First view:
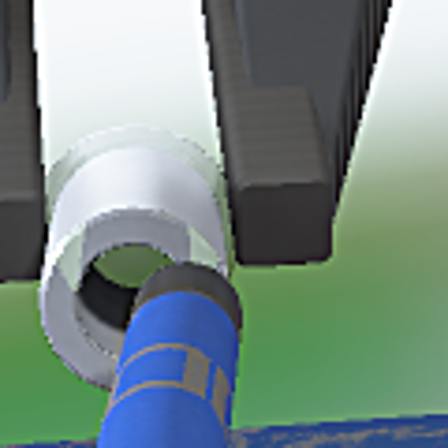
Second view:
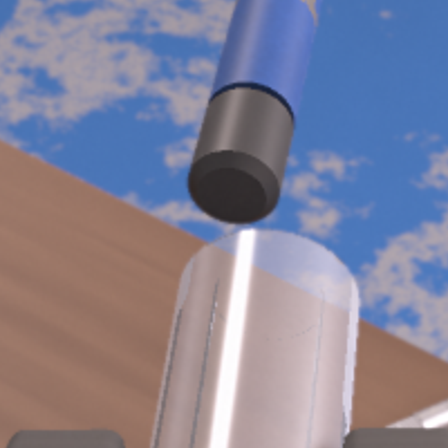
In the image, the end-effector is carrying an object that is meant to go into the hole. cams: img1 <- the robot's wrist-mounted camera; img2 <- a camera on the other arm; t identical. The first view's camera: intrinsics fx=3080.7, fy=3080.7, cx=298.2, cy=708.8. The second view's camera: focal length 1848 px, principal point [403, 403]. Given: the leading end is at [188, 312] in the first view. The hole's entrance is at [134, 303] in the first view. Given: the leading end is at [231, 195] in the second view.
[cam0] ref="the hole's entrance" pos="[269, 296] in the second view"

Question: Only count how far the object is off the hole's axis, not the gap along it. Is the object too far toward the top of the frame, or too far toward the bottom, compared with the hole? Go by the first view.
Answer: Too far toward the top

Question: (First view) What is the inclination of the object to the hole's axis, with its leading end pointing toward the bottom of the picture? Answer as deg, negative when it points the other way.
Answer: 0

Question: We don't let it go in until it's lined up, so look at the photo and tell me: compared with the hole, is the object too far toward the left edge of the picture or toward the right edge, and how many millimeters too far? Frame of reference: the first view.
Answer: Toward the right edge, 3.9 mm

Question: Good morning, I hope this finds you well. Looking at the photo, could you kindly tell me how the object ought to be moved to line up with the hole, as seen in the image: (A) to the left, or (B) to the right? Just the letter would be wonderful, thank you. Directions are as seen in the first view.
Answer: A

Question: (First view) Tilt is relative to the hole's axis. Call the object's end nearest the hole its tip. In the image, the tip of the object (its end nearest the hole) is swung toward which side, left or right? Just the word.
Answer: right

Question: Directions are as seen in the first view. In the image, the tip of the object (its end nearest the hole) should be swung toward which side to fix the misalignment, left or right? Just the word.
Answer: left
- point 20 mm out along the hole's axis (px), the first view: [132, 367]
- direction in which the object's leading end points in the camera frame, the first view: [0.01, -0.35, 0.94]
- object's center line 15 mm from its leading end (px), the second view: [257, 89]
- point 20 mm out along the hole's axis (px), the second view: [289, 141]
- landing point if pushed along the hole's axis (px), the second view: [218, 280]
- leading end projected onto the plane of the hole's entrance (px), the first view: [187, 281]
